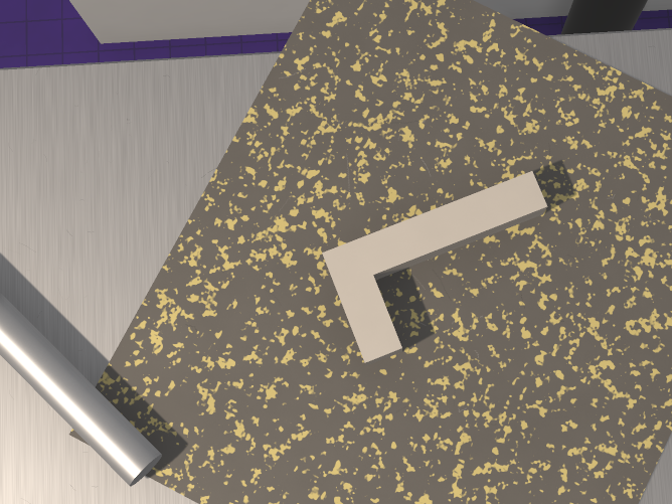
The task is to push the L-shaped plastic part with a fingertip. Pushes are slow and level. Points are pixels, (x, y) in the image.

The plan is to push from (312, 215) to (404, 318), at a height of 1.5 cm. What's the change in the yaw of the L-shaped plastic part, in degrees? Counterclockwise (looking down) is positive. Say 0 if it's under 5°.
39
